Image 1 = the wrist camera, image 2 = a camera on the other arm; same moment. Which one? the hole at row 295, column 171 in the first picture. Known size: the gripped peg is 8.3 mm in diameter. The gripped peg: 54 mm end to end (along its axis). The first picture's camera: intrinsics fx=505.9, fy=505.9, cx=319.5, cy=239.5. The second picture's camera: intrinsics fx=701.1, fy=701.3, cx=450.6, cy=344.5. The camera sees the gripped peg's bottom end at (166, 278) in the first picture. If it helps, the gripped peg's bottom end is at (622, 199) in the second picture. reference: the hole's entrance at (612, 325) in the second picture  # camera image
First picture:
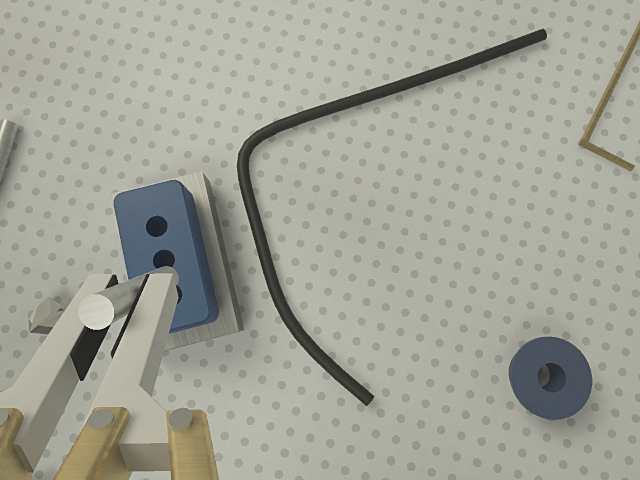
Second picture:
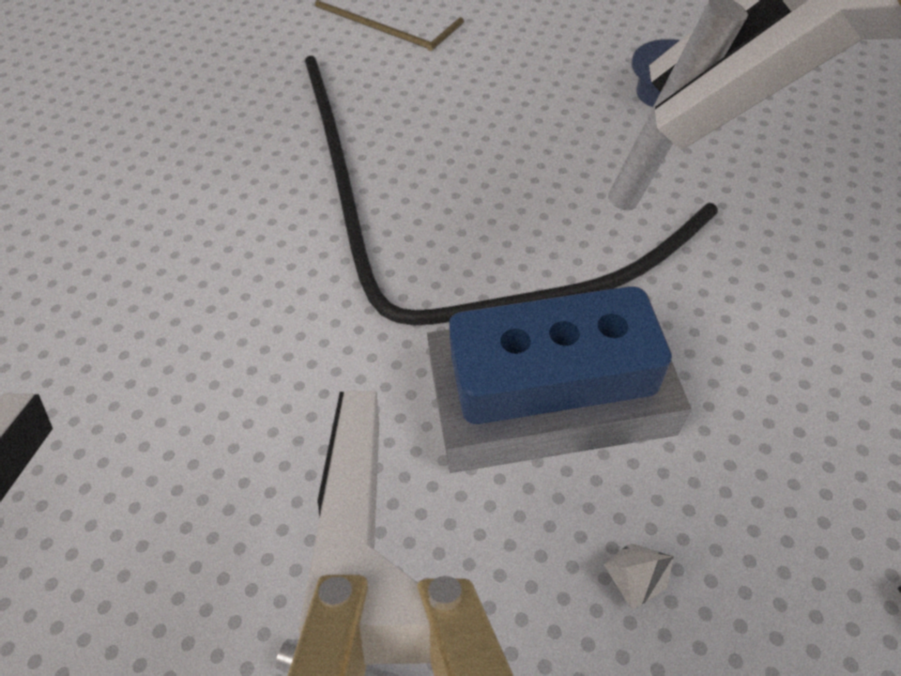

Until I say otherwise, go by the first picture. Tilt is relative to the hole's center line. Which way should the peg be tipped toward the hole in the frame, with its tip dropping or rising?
dropping
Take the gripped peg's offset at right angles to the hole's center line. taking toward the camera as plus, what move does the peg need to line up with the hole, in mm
-9 mm
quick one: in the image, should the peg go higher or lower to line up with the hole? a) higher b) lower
b
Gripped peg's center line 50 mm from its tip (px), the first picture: (103, 308)
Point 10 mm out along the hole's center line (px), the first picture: (164, 293)
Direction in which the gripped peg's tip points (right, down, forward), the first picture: [0.00, -0.07, 1.00]
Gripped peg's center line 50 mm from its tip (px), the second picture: (717, 27)
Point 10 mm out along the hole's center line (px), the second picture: (618, 305)
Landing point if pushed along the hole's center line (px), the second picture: (600, 298)
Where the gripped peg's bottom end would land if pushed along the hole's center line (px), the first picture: (196, 287)
